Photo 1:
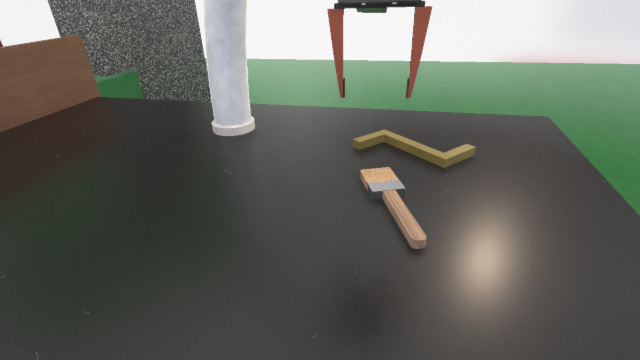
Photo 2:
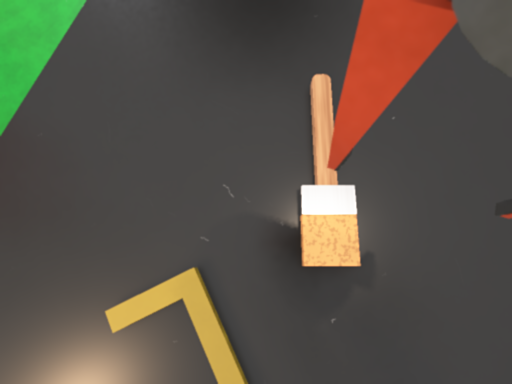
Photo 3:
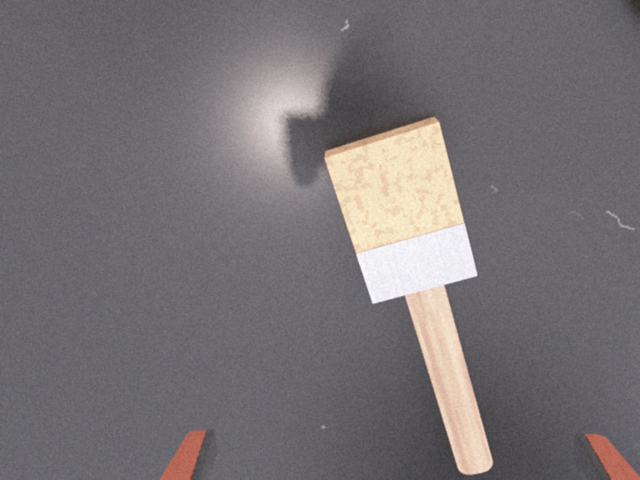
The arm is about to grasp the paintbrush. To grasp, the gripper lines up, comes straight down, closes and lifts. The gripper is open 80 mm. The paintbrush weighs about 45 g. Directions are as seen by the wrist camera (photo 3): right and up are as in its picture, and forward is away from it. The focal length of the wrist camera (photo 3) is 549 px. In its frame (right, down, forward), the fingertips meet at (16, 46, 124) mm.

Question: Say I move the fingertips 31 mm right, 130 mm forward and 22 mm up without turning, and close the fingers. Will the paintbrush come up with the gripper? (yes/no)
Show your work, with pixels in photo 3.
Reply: Open fingertips: (336, 291) and (510, 291)
Their height above the table: 7 mm
Way in: clear.
The fingers overlap it by 6 mm from their tips.
Width at the pads: 36 mm
Once gripped, the pads press on it about 15° from head-on.
Weight: about 45 g
Center of mass: (423, 285), 9 mm horizontally from the middle of where it's gripped
The pads can hold that.
Answer: yes

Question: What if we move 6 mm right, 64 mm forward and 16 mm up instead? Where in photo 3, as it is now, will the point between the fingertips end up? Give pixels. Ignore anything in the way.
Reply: (386, 325)

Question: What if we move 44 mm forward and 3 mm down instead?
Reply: (373, 399)

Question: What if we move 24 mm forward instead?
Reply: (380, 409)

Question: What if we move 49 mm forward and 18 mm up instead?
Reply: (371, 327)

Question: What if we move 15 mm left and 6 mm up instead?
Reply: (323, 414)

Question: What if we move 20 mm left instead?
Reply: (305, 441)
